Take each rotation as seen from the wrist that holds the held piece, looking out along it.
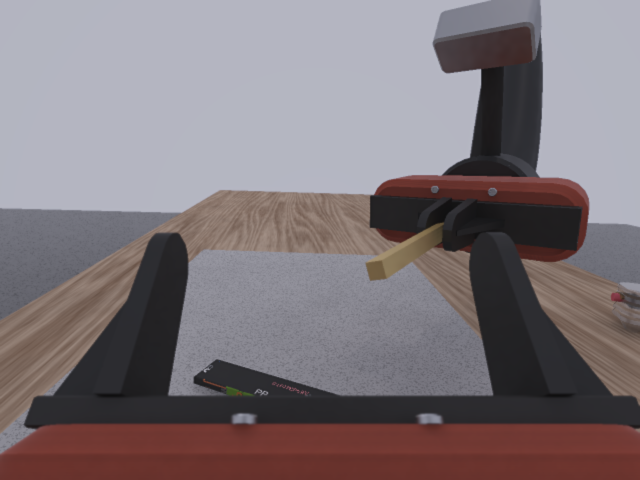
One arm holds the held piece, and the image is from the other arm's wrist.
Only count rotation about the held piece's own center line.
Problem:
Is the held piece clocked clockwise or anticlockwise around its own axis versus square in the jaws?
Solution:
Clockwise
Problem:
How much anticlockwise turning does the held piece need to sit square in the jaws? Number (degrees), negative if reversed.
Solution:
17
